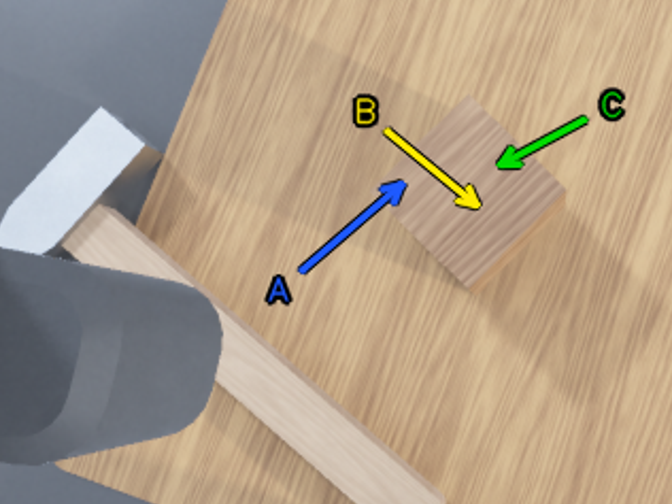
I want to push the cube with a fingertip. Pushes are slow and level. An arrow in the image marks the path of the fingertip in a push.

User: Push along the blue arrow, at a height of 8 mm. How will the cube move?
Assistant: It slides, and turns clockwise by about 25° (seen from above).
